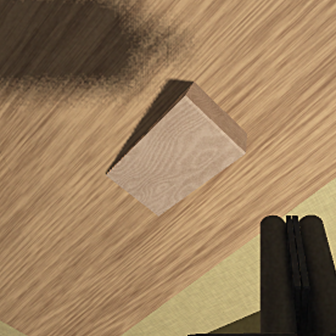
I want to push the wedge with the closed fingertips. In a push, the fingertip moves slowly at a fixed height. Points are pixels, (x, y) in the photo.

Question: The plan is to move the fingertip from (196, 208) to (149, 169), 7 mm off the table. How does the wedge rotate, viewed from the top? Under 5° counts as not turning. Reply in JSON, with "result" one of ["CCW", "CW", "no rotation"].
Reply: {"result": "CW"}
